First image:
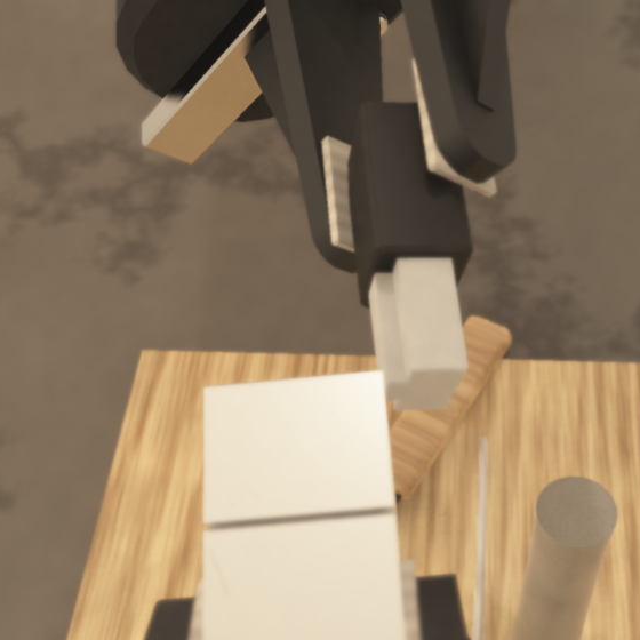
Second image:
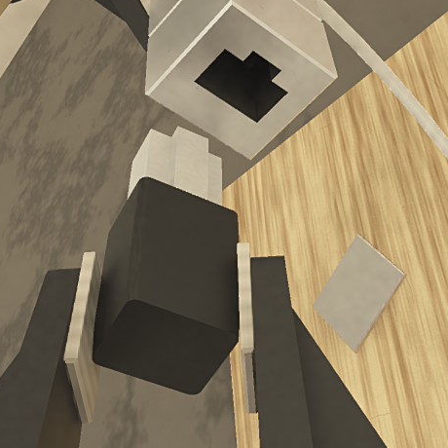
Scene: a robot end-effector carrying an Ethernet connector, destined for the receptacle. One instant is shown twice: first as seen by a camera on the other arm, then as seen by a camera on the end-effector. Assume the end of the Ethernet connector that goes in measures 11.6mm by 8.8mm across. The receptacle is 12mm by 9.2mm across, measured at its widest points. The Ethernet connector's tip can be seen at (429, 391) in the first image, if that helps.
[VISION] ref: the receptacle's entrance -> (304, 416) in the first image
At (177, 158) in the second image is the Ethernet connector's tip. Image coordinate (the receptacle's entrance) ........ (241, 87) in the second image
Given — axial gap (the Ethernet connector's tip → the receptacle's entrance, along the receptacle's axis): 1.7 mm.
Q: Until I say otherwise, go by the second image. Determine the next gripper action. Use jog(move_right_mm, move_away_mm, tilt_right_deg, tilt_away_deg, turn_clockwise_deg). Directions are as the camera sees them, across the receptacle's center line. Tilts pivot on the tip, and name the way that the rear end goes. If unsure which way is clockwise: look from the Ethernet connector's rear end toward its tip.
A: jog(9.9, -11.3, 2, 3, 12)
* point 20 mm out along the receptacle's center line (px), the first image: (298, 275)
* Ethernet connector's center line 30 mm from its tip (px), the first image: (401, 182)
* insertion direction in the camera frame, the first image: [0.07, 0.89, -0.44]
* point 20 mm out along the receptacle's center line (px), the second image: (251, 176)
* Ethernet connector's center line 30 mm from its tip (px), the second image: (167, 303)
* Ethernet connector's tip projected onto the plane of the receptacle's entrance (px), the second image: (177, 152)
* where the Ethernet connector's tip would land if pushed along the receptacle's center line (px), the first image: (431, 404)
